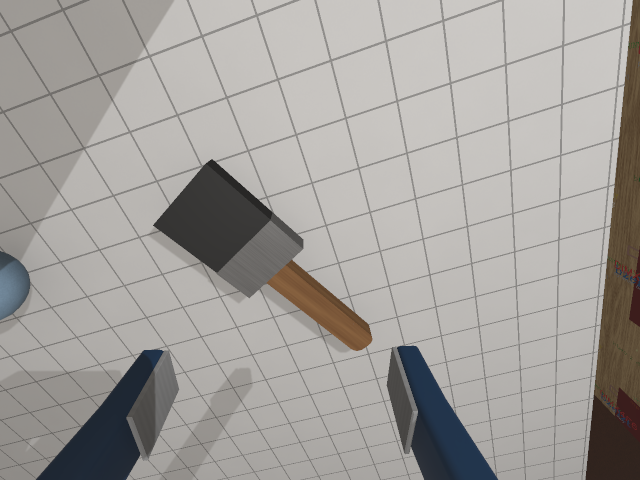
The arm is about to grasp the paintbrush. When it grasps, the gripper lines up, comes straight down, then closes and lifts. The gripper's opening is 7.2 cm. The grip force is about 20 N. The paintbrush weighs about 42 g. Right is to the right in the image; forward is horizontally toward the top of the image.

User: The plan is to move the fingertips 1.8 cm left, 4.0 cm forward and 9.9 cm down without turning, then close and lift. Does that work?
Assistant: No

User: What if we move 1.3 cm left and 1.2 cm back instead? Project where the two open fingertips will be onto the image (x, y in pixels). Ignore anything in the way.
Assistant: (144, 394) and (349, 390)

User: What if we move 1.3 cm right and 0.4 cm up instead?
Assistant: (209, 378) and (429, 374)

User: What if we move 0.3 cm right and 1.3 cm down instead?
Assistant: (197, 340) and (389, 338)
